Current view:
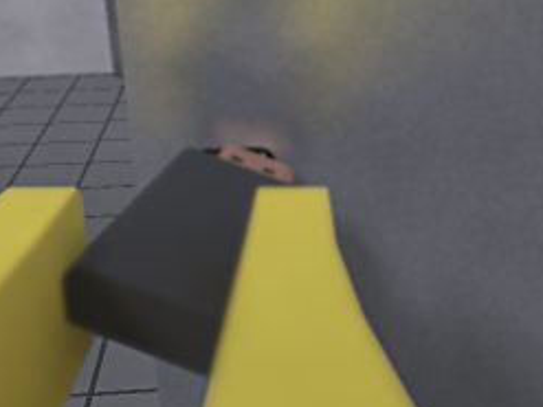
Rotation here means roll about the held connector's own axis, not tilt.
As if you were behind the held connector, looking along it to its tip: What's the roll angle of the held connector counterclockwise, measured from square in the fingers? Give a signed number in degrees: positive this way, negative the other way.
-18

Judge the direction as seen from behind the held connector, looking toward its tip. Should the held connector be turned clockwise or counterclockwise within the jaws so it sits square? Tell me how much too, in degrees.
Counterclockwise, 18°

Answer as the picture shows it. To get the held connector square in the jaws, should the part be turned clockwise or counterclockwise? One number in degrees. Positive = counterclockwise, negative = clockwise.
+18

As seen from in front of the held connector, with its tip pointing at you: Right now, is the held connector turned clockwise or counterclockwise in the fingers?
Counterclockwise
